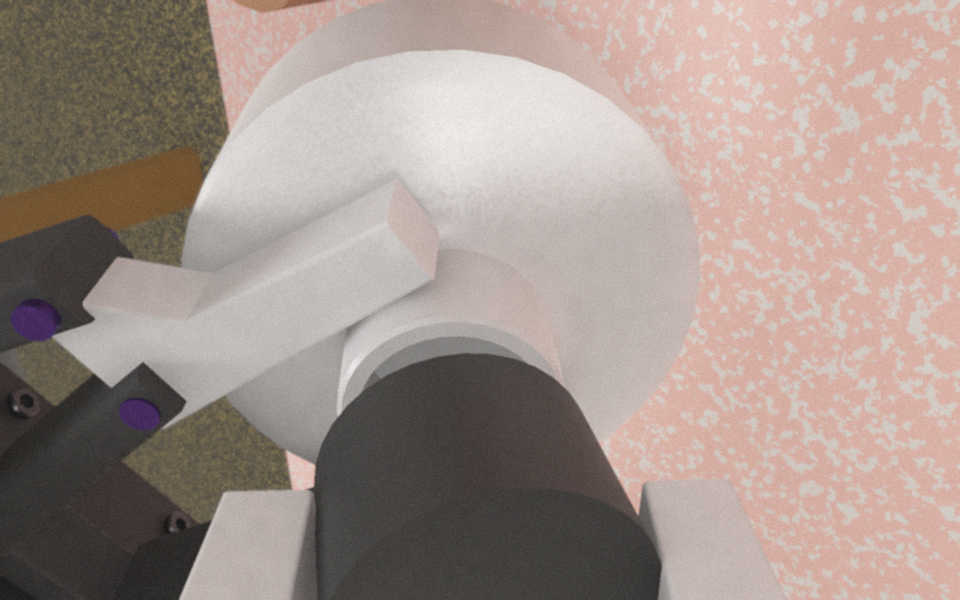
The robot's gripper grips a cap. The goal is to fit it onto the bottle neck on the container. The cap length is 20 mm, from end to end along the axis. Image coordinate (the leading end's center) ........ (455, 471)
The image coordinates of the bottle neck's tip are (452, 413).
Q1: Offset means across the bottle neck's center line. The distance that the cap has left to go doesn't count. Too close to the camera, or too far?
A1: Too far.
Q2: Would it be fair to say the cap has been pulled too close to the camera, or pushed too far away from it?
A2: pushed
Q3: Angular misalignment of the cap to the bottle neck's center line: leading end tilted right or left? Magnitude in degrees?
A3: Left, 8°
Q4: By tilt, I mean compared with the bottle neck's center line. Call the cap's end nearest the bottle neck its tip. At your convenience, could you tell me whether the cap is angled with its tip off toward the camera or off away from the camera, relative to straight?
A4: Away
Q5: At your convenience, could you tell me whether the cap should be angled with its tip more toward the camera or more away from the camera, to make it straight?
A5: Toward
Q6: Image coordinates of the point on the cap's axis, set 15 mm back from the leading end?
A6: (485, 579)
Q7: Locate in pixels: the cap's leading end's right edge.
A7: (589, 450)
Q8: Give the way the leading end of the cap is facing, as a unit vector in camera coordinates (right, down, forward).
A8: [-0.20, -0.45, 0.87]
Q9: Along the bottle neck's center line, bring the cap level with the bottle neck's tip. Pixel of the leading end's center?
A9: (453, 430)
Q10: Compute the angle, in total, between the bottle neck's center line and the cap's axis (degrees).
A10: 9°
